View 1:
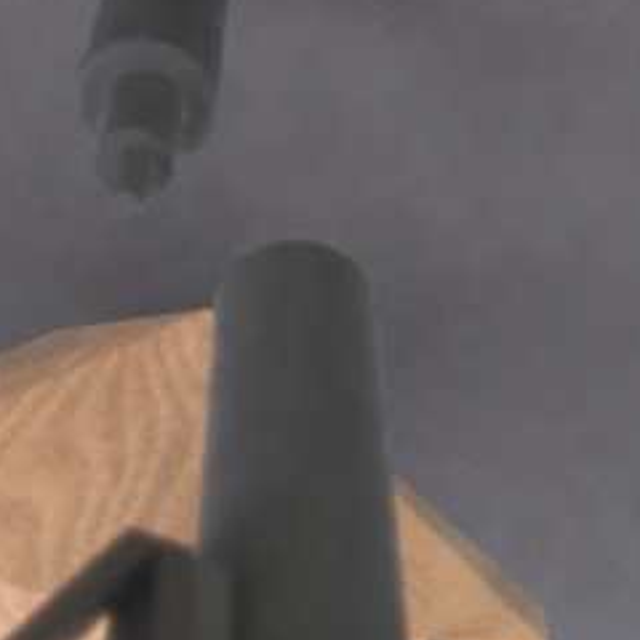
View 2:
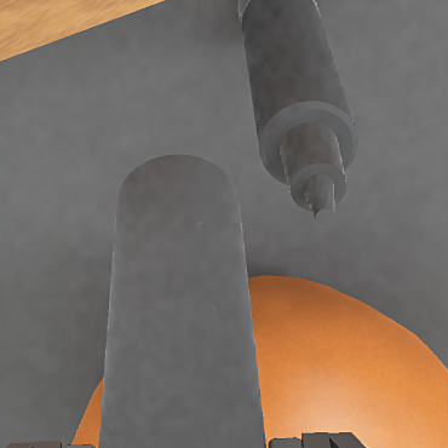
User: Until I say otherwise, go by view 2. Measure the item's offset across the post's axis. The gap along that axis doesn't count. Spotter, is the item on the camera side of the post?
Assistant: Yes

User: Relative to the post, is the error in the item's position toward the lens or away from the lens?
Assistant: Toward the lens

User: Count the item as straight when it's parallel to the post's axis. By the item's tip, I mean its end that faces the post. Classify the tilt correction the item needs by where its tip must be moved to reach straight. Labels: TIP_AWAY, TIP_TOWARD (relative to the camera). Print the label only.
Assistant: TIP_AWAY

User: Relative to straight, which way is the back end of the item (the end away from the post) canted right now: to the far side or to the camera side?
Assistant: Far side

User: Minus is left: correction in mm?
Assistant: 13.6 mm

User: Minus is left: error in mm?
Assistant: -13.6 mm

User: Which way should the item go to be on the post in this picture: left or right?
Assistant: right
